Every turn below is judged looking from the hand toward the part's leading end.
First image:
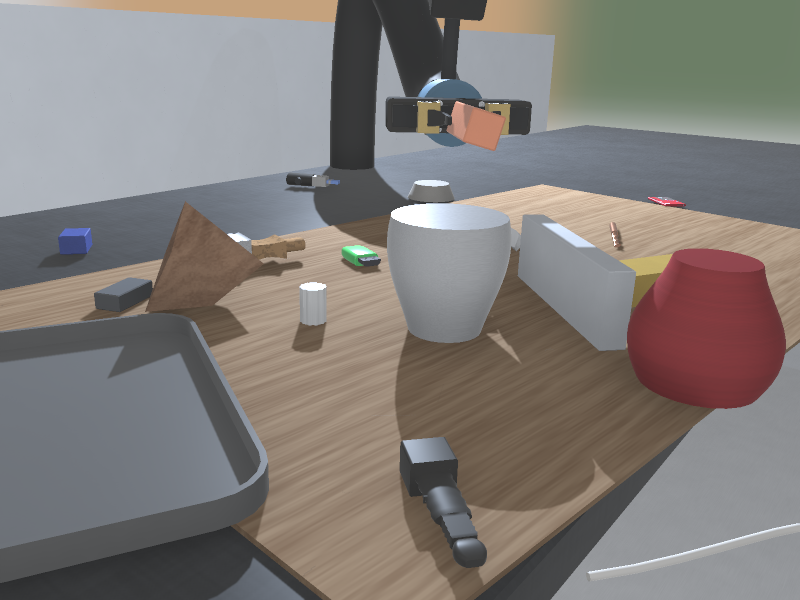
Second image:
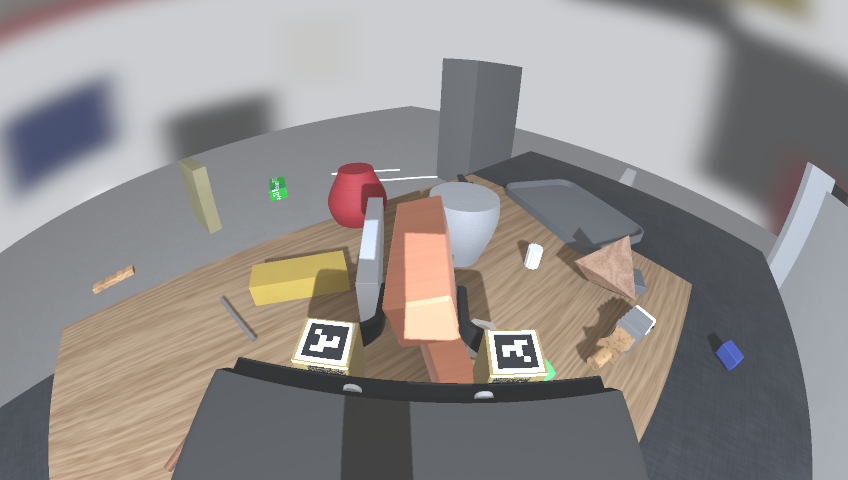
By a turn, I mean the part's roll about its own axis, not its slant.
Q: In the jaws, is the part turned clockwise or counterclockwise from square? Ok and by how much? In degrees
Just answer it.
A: counterclockwise, 15°
